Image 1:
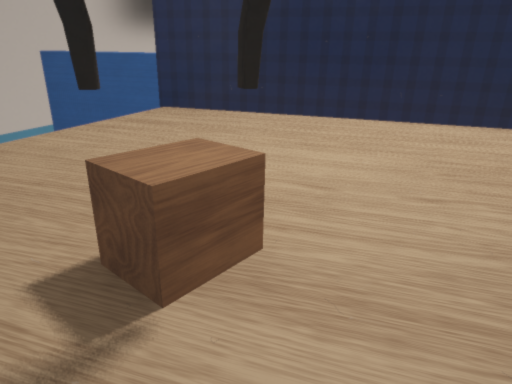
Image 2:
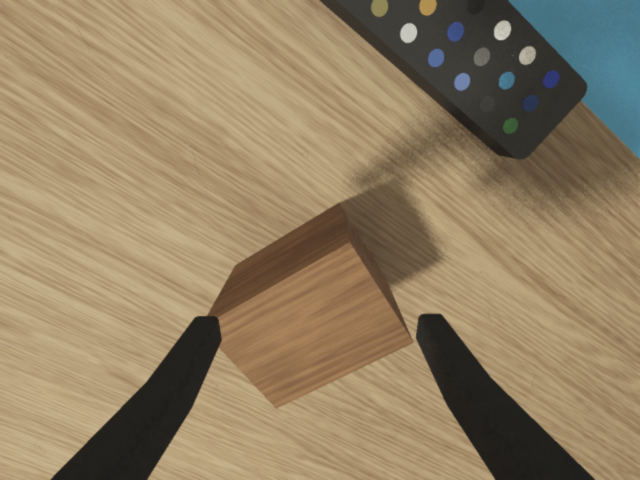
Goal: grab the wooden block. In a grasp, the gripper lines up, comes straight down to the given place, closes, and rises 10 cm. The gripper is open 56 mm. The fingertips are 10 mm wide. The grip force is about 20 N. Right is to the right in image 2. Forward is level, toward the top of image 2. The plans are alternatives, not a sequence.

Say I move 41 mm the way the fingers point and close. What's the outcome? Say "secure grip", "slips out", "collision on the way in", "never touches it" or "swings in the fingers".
slips out

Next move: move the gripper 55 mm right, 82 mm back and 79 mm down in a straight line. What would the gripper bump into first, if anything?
The wooden block

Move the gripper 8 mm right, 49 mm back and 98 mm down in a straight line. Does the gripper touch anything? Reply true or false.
true

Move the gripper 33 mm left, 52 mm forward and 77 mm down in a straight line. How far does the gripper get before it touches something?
All the way

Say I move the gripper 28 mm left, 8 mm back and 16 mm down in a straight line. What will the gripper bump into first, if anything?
Nothing
